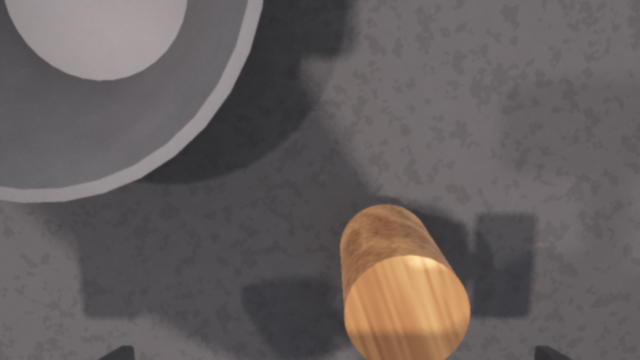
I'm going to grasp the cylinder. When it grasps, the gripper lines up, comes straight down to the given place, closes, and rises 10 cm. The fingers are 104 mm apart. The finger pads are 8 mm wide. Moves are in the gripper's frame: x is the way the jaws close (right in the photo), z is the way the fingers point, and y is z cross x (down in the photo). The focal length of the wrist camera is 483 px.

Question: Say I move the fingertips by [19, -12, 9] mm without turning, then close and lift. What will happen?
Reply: It's held firmly, and lifts cleanly.

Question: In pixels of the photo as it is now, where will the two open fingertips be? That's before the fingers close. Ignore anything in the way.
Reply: [214, 299] and [595, 298]

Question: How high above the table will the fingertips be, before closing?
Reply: 42 mm
